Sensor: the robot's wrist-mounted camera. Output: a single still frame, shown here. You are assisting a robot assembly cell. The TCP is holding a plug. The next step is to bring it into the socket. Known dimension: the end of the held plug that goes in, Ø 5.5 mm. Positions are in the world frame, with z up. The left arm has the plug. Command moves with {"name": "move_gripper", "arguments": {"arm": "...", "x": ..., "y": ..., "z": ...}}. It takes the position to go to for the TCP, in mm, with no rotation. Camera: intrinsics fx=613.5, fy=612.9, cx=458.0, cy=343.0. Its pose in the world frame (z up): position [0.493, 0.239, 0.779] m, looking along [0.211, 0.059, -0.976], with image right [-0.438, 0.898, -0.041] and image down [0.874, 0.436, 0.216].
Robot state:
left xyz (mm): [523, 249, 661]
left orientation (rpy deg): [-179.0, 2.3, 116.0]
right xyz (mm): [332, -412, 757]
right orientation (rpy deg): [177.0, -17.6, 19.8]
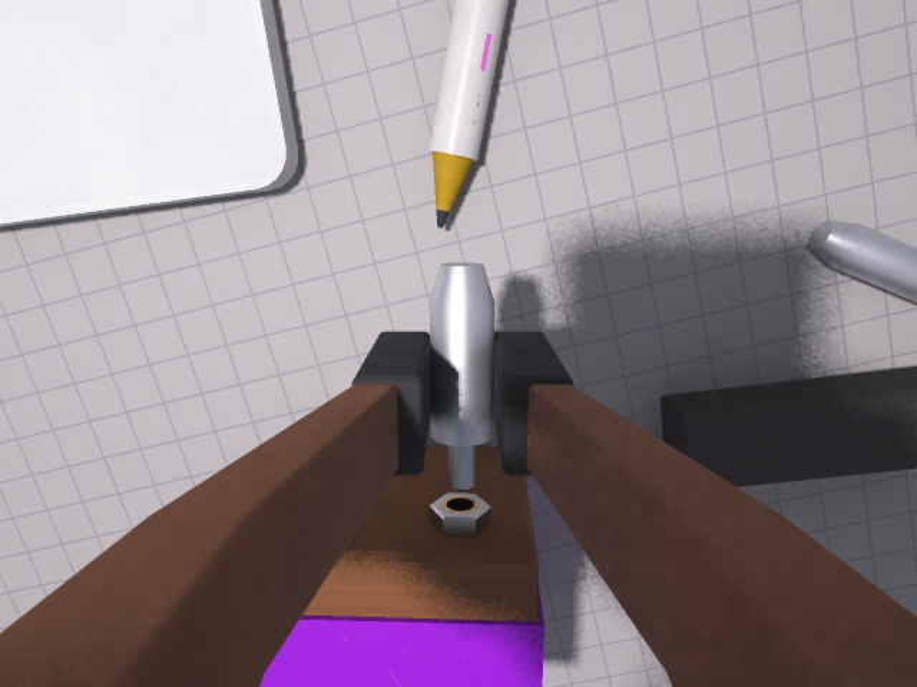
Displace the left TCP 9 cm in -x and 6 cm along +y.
{"name": "move_gripper", "arguments": {"arm": "left", "x": 433, "y": 309, "z": 661}}

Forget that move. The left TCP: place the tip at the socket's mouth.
{"name": "move_gripper", "arguments": {"arm": "left", "x": 528, "y": 251, "z": 659}}
